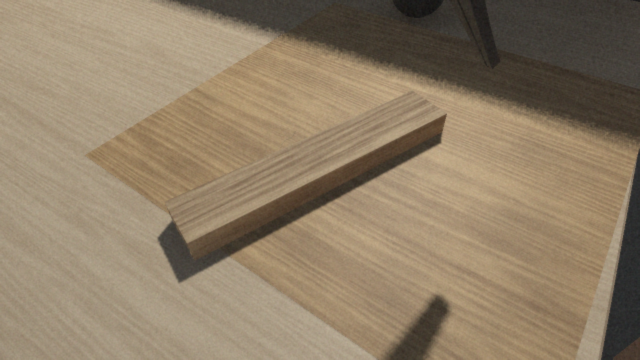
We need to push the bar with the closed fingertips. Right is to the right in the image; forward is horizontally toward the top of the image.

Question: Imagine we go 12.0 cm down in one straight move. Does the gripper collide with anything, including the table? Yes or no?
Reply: Yes
